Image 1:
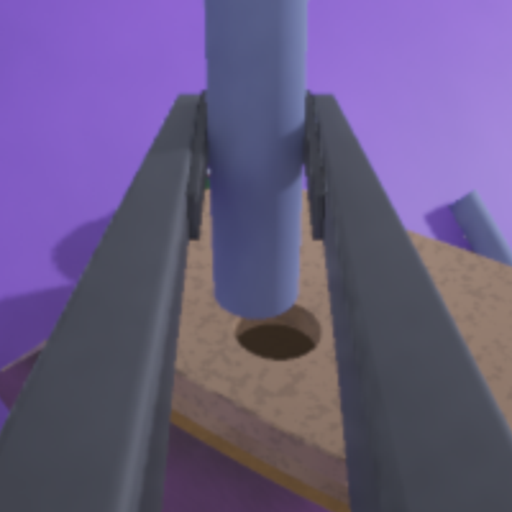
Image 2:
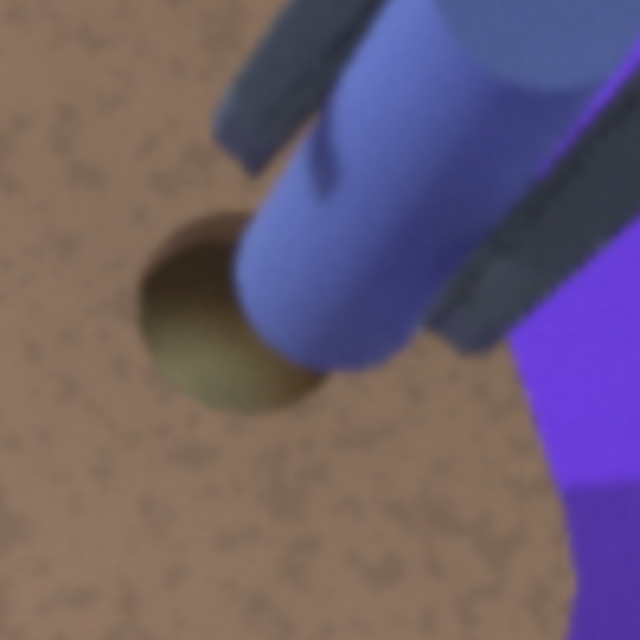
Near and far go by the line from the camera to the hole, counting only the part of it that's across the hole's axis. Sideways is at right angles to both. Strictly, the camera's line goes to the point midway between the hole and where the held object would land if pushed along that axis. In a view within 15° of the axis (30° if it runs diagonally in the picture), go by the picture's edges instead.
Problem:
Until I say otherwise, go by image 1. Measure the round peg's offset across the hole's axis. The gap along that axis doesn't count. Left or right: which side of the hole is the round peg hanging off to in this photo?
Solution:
left

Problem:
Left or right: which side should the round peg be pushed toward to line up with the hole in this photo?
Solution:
right

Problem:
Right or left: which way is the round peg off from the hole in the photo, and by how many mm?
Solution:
Left, 4.2 mm

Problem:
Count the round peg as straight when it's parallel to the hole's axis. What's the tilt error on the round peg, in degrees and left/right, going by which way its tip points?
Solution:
3.2° right

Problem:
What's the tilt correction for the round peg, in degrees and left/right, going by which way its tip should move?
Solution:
3.2° left

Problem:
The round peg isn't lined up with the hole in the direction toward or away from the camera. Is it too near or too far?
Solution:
Too near

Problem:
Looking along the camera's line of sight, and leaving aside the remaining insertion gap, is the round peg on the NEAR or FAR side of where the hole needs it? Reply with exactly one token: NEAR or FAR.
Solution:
NEAR
